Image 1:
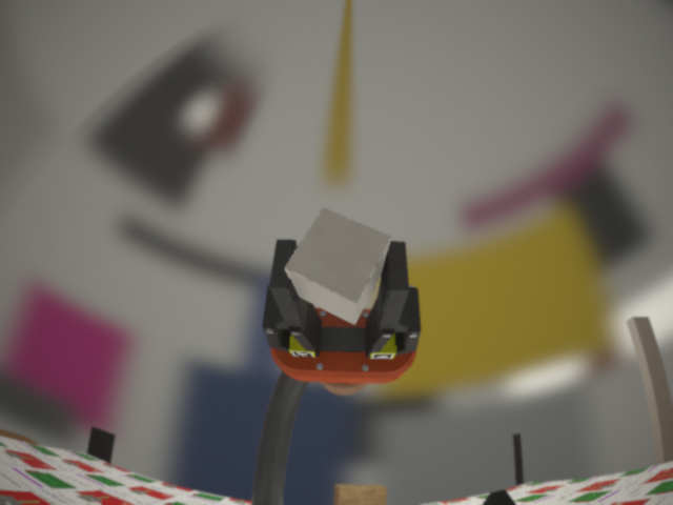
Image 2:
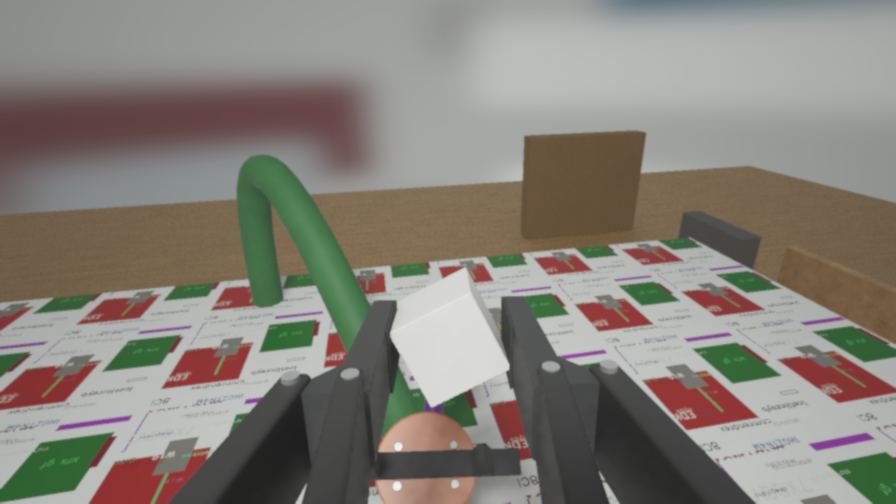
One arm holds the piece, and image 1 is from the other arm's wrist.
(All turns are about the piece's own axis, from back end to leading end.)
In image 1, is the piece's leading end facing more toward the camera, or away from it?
Toward
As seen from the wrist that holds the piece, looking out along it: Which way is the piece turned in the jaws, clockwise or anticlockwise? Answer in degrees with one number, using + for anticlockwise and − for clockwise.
+26
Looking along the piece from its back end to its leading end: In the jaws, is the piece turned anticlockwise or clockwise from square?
Anticlockwise
